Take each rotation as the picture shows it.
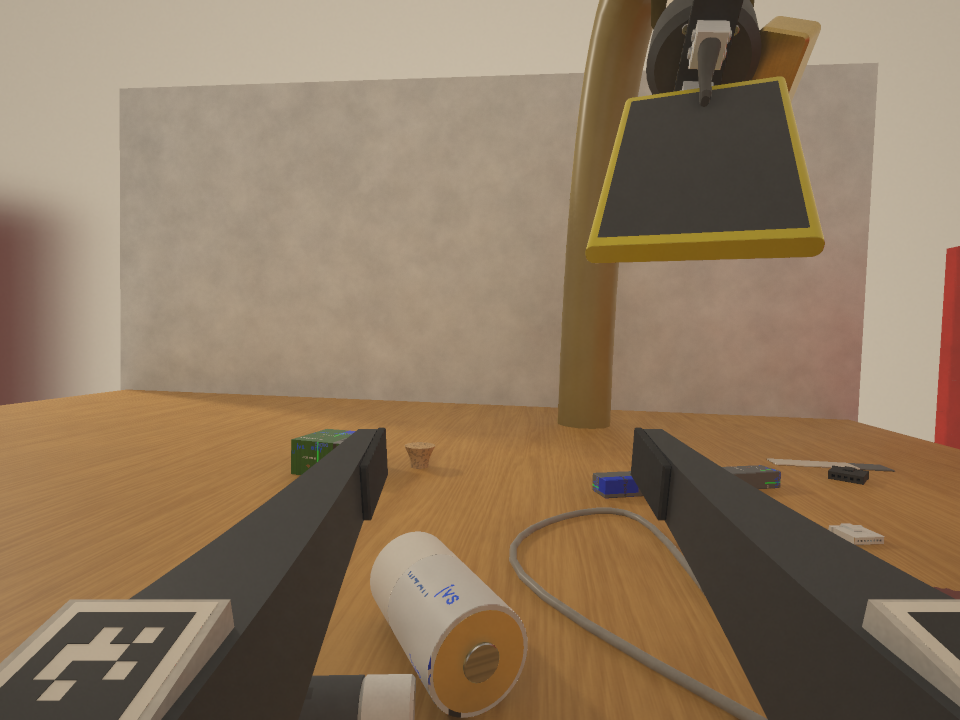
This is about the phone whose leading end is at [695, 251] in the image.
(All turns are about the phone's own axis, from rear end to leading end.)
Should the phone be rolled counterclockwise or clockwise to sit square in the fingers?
clockwise
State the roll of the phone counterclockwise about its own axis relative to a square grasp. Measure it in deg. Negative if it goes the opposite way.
12
